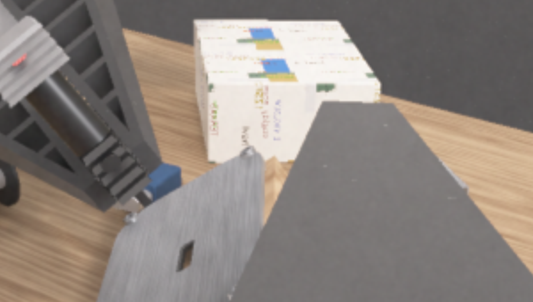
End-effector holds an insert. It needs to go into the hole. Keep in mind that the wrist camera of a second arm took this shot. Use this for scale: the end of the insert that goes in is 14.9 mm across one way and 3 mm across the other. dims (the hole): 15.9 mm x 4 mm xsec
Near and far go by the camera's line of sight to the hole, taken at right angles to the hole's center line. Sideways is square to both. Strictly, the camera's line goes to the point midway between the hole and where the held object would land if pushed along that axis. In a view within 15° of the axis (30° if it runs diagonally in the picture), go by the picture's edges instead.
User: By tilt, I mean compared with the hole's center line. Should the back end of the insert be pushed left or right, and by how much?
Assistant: Right, 4°
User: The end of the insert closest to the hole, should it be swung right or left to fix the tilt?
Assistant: It should be swung left.
